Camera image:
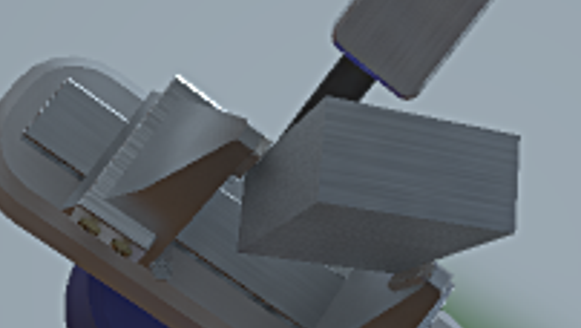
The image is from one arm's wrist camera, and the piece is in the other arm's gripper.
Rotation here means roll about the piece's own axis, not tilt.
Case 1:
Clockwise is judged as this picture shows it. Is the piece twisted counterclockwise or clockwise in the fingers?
Counterclockwise
